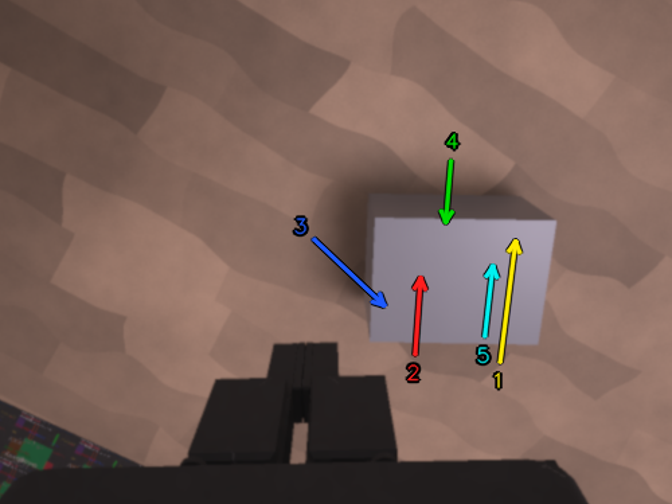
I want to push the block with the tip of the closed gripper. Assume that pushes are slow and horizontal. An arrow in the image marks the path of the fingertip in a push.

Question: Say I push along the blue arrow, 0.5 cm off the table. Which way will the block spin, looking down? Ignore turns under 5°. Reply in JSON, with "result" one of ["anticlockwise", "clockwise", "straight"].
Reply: {"result": "anticlockwise"}
